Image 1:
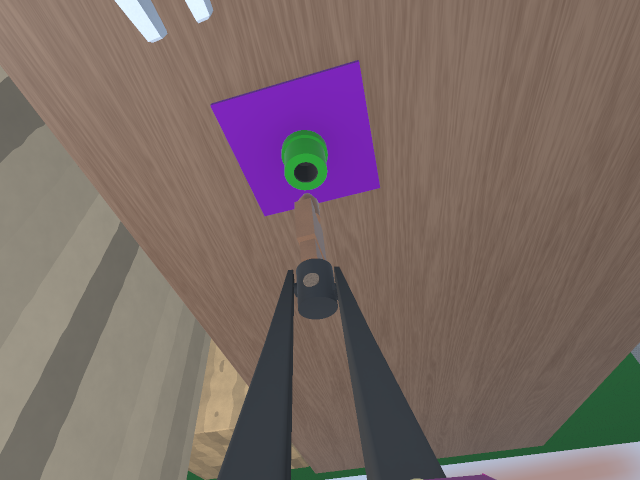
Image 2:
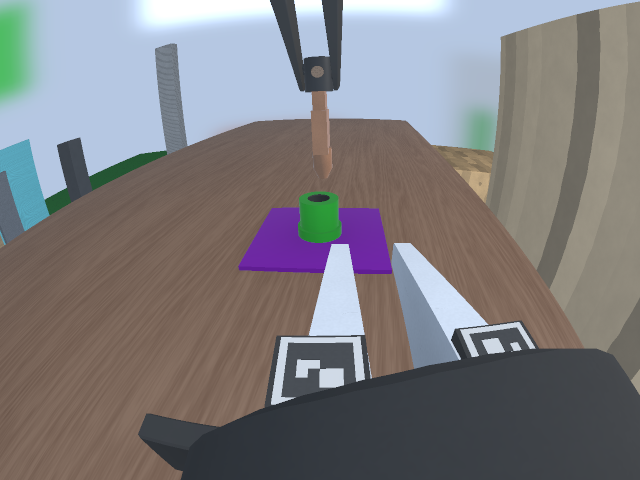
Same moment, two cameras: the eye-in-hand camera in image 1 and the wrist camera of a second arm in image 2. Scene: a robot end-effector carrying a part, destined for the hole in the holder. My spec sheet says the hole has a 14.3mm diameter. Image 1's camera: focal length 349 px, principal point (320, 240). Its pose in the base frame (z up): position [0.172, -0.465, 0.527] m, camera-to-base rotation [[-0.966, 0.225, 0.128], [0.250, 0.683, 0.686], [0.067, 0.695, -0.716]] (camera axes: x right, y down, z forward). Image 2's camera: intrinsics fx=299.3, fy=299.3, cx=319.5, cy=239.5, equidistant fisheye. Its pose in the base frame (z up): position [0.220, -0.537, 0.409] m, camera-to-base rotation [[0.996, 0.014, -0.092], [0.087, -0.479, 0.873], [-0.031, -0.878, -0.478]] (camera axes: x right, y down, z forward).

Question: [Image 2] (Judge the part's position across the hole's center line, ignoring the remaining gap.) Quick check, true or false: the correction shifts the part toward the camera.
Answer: True

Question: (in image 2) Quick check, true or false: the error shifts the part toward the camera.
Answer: False

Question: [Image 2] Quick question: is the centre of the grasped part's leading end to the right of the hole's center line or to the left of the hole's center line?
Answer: right

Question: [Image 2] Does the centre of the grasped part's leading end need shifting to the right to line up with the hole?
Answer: no

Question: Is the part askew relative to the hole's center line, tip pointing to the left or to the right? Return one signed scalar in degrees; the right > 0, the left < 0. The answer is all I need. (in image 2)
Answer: 1

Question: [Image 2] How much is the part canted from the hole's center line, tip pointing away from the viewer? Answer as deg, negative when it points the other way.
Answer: -2

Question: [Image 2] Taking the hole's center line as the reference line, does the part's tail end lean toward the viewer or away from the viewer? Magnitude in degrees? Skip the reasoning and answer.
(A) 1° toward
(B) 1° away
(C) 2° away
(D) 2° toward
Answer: C
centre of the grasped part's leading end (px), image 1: (307, 197)
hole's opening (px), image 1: (305, 172)
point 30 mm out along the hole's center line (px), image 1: (307, 201)
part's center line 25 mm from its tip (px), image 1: (309, 223)
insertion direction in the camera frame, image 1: [-0.07, -0.69, 0.72]
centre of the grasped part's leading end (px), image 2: (323, 177)
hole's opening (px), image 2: (318, 197)
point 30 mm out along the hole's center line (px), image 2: (317, 156)
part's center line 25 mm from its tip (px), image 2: (321, 143)
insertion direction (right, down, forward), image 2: [0.03, 0.88, 0.48]
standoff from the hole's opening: 12 mm
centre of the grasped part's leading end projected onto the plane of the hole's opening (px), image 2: (323, 192)
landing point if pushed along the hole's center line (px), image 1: (306, 186)

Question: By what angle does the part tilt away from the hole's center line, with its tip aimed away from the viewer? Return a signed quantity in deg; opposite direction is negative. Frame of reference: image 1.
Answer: -1
